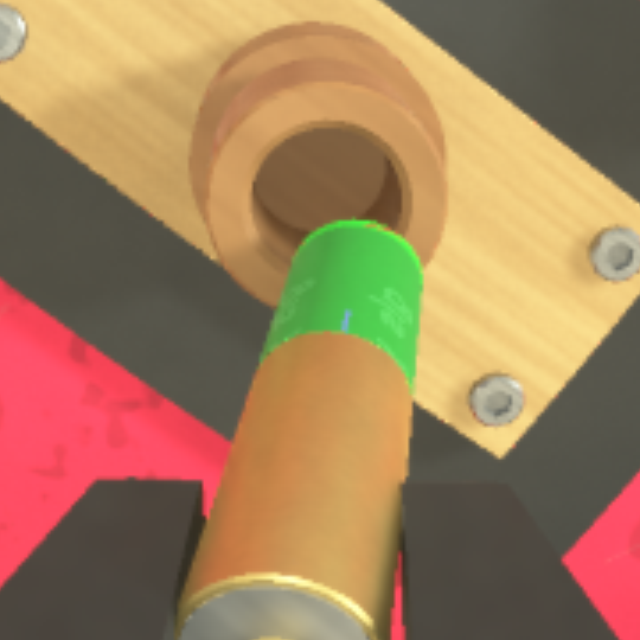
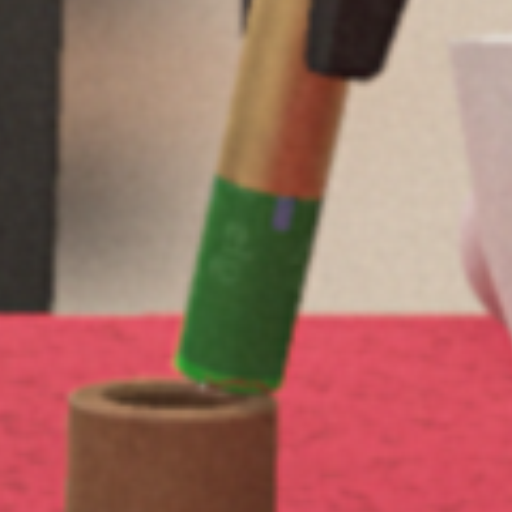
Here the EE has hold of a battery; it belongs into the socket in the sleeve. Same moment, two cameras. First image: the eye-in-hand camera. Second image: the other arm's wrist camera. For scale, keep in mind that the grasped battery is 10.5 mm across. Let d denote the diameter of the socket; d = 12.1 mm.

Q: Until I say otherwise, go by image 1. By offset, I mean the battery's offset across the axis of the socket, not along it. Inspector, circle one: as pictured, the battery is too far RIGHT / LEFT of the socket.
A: Right
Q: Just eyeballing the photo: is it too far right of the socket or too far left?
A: It's too far right.
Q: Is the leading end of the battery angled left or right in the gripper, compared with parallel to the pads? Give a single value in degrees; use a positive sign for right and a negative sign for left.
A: 5.1
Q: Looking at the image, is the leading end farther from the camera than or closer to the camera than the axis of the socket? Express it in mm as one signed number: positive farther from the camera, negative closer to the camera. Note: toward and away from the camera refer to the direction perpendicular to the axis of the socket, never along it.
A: 6
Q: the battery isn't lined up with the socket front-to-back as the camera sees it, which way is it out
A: back, away from the camera
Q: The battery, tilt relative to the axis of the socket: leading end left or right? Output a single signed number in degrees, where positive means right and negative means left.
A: 10.7
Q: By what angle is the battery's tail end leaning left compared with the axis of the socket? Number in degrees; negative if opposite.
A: 10.7
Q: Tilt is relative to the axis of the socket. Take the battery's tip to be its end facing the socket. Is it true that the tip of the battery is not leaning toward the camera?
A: No
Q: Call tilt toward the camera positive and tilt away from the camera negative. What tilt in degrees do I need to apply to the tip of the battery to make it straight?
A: -5.4°
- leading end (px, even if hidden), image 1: (356, 278)
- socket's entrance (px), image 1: (326, 204)
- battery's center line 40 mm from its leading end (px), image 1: (288, 609)
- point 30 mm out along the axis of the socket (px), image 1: (355, 337)
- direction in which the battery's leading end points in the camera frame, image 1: [0.09, -0.22, 0.97]
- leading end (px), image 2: (227, 377)
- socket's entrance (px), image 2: (174, 395)
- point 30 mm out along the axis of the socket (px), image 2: (185, 68)
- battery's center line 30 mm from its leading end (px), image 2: (296, 67)
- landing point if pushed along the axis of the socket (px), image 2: (227, 389)
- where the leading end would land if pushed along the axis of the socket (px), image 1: (355, 274)
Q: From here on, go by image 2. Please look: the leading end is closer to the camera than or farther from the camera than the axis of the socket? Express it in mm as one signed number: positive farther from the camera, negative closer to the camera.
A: 4
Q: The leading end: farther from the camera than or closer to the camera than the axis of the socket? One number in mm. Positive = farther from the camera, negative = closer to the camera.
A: 4
